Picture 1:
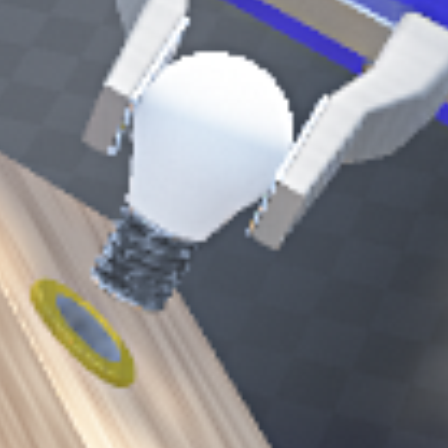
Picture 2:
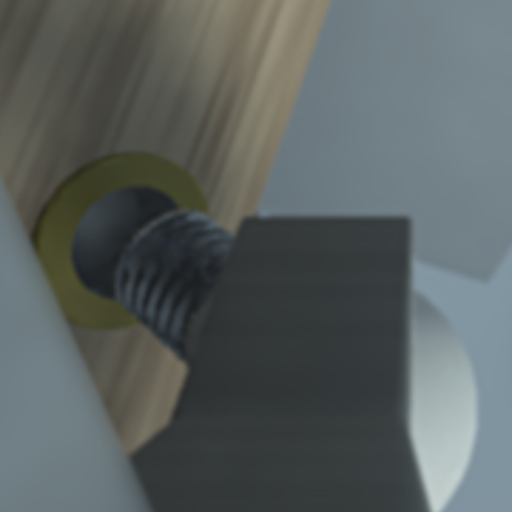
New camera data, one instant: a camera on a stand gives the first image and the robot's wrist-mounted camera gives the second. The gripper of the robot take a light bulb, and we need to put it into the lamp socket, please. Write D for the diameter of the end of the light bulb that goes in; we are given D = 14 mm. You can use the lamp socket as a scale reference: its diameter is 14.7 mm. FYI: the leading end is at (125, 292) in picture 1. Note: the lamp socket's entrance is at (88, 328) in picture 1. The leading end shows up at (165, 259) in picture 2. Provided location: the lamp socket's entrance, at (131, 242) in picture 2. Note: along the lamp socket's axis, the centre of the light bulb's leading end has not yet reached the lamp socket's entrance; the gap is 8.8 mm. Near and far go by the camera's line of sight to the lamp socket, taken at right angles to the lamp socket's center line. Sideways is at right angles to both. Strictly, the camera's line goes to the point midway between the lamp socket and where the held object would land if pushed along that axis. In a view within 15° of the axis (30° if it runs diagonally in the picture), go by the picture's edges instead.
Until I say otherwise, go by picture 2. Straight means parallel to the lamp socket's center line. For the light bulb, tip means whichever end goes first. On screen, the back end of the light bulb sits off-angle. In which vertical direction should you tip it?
Up
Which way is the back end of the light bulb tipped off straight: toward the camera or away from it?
The back end is tipped away from the camera.
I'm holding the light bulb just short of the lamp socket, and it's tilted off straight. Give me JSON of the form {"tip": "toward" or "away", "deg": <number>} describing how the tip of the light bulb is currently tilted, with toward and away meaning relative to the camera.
{"tip": "toward", "deg": 14.8}
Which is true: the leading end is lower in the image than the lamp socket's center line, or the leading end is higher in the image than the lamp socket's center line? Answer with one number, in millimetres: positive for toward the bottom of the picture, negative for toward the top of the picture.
-0.1
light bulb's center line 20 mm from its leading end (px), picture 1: (183, 186)
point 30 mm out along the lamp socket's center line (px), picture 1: (217, 203)
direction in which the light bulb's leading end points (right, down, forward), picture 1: [-0.46, 0.85, 0.25]
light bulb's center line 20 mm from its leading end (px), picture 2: (277, 350)
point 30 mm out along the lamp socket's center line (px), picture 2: (268, 315)
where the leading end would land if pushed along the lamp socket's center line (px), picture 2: (132, 242)
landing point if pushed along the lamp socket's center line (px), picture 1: (88, 328)
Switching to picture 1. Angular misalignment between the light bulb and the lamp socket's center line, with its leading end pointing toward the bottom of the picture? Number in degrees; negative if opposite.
16.7
